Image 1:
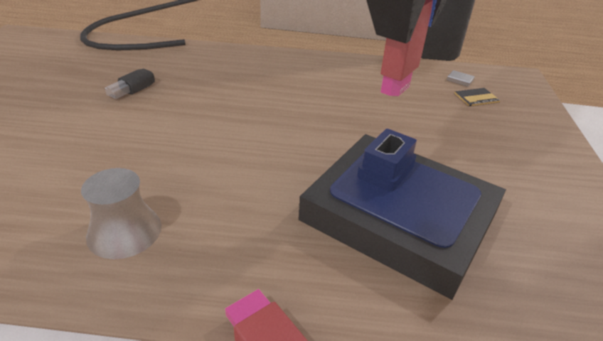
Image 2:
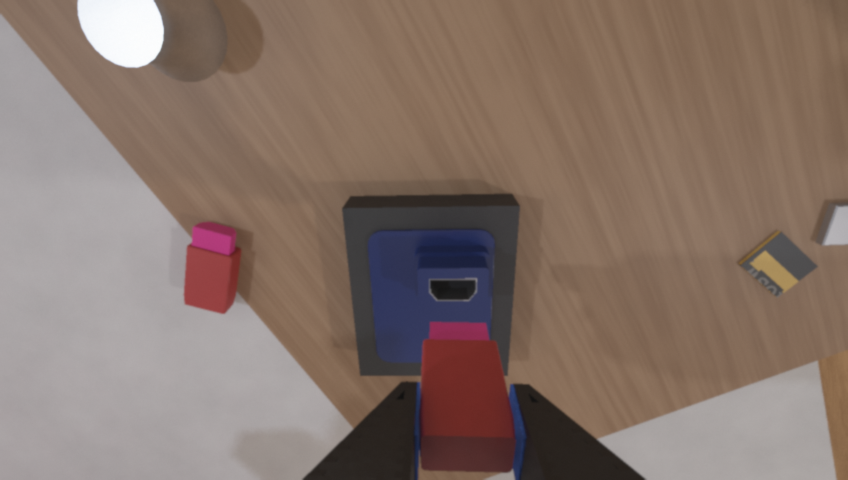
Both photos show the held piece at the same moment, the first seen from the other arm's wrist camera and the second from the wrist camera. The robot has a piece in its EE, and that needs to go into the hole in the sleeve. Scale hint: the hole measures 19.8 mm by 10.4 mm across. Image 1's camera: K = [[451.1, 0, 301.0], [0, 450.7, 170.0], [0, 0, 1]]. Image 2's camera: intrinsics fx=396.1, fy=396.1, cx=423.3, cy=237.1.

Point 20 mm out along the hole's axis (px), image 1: [397, 116]
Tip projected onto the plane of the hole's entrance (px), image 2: [453, 282]
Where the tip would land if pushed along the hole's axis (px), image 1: [385, 142]
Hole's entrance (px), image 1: [391, 145]

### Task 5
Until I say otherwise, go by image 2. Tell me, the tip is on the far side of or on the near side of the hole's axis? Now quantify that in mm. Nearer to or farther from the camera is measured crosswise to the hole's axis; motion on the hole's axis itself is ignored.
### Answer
3.6 mm to the near side
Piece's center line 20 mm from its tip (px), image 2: [460, 374]
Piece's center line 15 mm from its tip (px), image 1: [401, 63]
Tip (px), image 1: [396, 89]
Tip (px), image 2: [457, 333]

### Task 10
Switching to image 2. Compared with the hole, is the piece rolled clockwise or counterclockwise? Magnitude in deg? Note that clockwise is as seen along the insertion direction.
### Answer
2° clockwise
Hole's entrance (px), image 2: [452, 289]
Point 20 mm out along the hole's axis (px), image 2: [455, 315]
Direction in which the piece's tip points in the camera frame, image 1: [-0.04, 0.78, 0.63]
